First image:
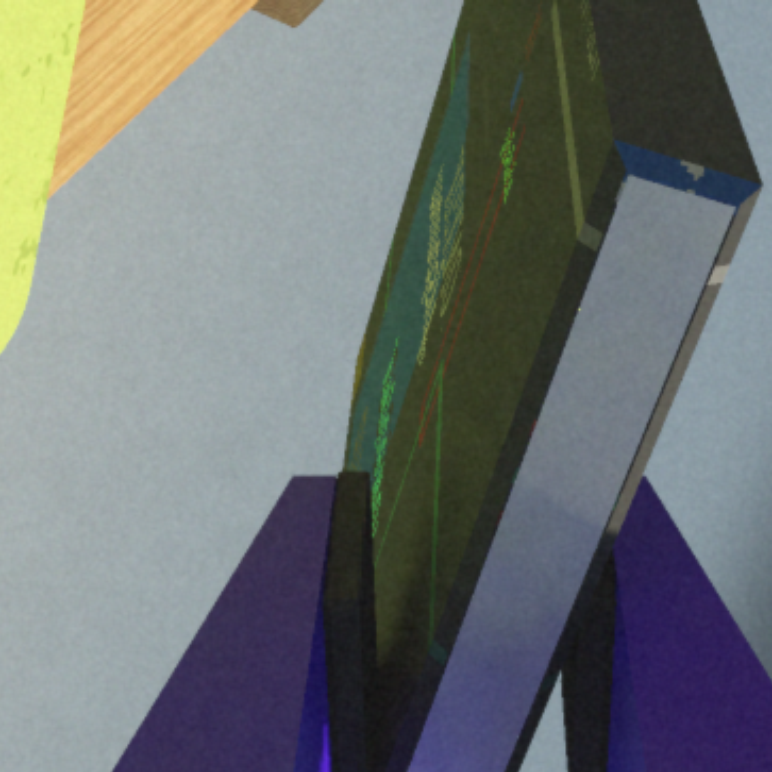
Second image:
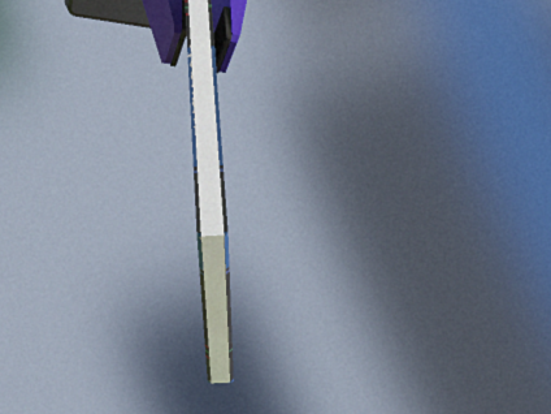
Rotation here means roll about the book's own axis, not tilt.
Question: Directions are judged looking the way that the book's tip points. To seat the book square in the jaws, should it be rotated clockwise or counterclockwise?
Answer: Counterclockwise

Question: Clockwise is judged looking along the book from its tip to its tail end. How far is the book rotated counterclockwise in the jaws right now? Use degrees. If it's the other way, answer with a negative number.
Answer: 17
